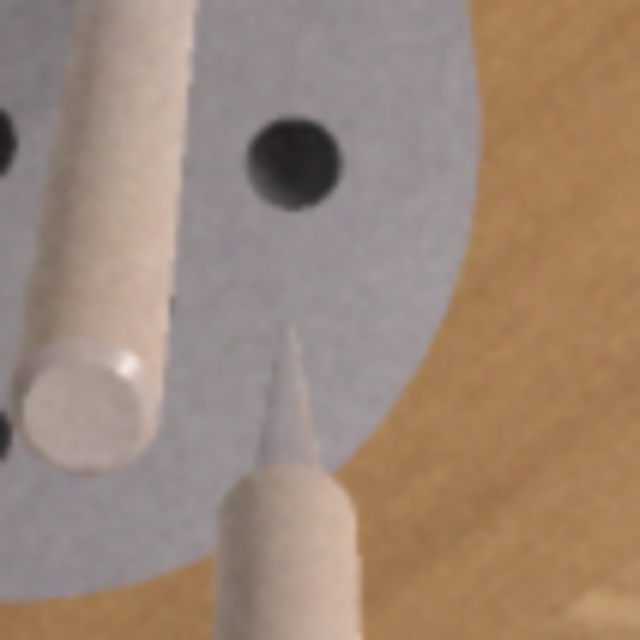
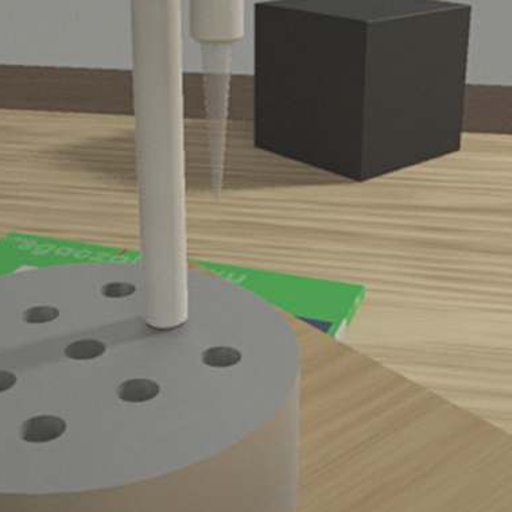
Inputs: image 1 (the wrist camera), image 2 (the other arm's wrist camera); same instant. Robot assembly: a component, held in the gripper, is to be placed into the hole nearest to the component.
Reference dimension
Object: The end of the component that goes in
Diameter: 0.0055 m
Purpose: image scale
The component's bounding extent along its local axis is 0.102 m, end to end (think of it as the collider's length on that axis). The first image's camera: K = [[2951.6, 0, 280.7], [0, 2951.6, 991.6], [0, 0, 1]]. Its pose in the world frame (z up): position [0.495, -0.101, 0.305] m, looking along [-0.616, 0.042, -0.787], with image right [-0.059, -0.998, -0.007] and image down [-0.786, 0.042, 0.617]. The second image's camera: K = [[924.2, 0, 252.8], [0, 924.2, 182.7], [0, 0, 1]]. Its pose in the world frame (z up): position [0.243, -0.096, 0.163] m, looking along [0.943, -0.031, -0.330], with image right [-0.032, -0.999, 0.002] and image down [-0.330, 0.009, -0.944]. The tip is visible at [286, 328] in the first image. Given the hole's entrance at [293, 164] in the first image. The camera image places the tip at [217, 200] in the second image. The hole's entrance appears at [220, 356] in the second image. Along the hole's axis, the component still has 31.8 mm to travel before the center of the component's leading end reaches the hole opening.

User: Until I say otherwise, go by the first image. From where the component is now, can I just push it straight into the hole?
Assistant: Yes. It's lined up and straight, so guide it straight in.
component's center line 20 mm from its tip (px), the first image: [286, 455]
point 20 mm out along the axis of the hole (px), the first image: [292, 267]
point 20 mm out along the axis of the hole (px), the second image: [219, 261]
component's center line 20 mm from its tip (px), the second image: [216, 92]
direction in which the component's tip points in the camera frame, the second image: [-0.01, 0.95, 0.32]
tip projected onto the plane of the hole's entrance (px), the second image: [218, 355]
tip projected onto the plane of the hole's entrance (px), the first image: [289, 157]

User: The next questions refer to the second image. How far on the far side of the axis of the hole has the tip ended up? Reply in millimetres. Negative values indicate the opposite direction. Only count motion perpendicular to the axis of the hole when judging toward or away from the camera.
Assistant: 0.6
